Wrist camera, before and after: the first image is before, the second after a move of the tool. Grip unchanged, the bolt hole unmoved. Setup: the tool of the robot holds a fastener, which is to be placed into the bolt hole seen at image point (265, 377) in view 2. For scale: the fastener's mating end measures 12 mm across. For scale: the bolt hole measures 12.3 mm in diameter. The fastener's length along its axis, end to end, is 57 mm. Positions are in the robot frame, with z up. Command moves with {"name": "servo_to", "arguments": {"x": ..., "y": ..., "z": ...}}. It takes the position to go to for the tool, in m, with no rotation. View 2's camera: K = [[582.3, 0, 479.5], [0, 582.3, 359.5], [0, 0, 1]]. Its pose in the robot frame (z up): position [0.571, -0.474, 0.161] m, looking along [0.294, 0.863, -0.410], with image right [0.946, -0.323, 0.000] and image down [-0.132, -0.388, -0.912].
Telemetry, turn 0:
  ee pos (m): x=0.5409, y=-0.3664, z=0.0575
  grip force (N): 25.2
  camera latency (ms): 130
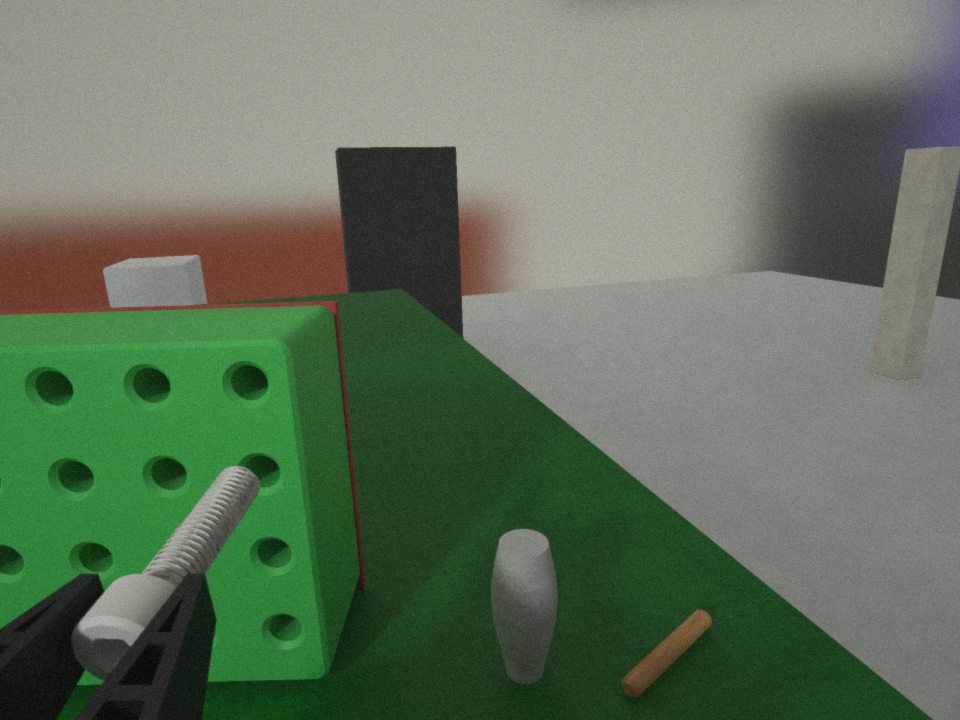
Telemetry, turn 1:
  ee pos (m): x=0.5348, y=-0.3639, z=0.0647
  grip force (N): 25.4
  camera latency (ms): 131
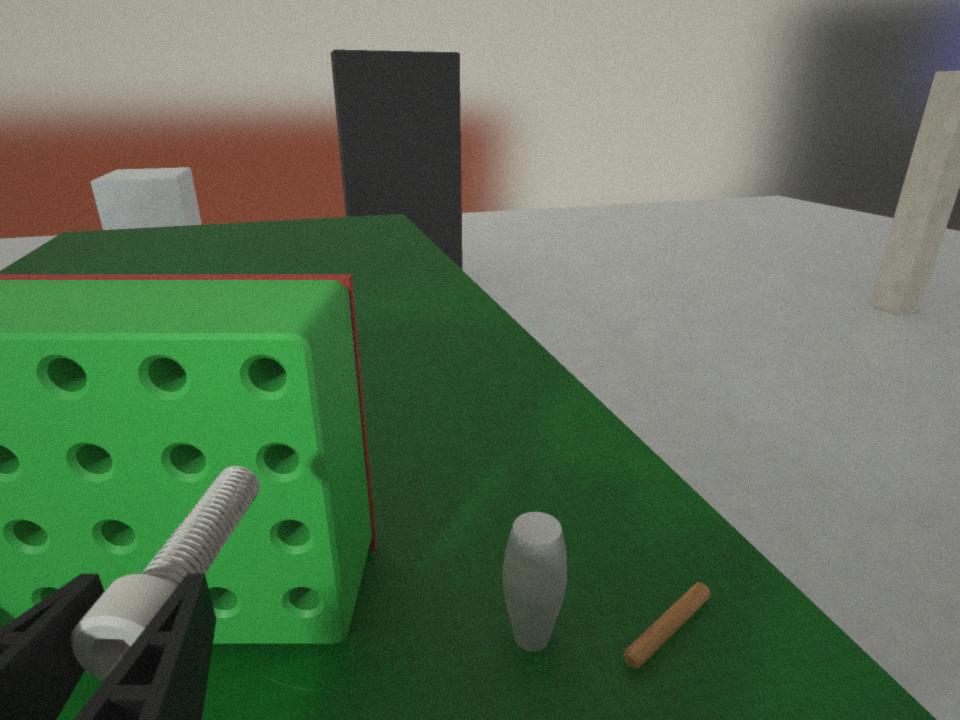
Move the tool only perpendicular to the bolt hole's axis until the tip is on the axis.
{"name": "servo_to", "arguments": {"x": 0.5340, "y": -0.3636, "z": 0.0823}}
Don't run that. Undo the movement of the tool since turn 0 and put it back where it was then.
{"name": "servo_to", "arguments": {"x": 0.5409, "y": -0.3664, "z": 0.0575}}
